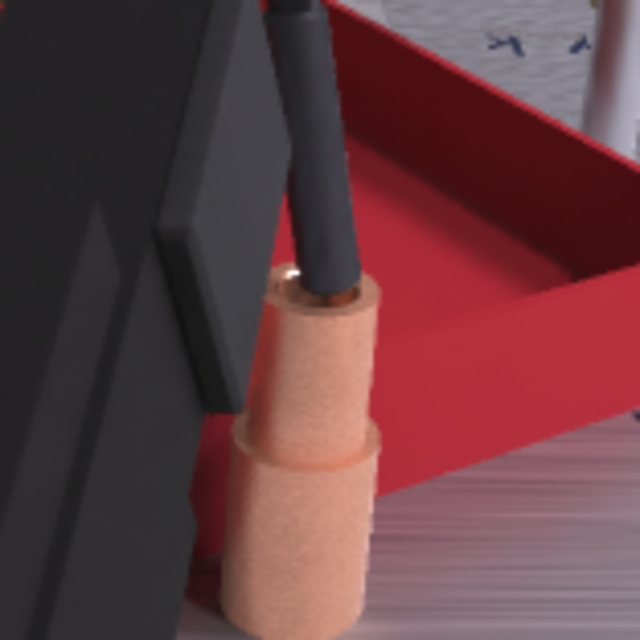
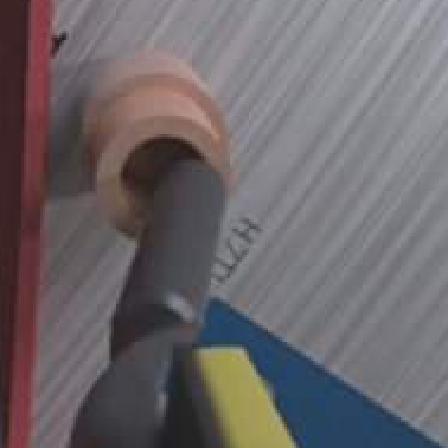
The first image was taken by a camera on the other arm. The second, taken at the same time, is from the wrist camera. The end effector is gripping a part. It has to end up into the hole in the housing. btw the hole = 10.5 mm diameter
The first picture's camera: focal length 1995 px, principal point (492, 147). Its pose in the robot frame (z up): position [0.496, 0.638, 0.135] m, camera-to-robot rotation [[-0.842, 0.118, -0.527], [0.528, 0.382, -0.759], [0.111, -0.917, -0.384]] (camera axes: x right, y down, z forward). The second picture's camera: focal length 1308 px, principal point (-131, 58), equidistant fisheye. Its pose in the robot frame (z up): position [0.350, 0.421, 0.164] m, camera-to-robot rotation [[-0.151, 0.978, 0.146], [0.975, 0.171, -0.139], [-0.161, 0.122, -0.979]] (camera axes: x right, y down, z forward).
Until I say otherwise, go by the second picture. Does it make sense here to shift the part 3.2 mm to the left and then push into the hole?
No. Swing the part's rear end 9° to the right and 8° toward the top of the picture, pivoting on its leading end. Then make that move, and push it straight in.
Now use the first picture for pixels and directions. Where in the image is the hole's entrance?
(318, 288)
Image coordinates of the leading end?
(331, 285)
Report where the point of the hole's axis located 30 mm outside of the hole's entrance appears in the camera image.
(337, 73)
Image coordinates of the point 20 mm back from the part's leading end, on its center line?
(311, 140)
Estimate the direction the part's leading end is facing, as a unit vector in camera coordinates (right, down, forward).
[0.10, 0.93, 0.35]
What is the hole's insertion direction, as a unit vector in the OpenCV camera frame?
[-0.11, 0.92, 0.38]
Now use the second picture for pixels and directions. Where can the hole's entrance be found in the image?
(164, 182)
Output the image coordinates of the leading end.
(192, 191)
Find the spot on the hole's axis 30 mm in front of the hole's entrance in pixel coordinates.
(183, 250)
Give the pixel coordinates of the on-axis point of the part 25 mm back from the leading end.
(169, 278)
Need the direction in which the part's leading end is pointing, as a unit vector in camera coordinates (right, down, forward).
[0.32, -0.25, 0.92]
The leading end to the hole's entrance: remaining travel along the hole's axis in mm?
2.0 mm
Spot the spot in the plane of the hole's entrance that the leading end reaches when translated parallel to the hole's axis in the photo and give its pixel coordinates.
(191, 187)
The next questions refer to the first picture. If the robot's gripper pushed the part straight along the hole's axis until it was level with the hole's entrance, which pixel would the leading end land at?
(330, 299)
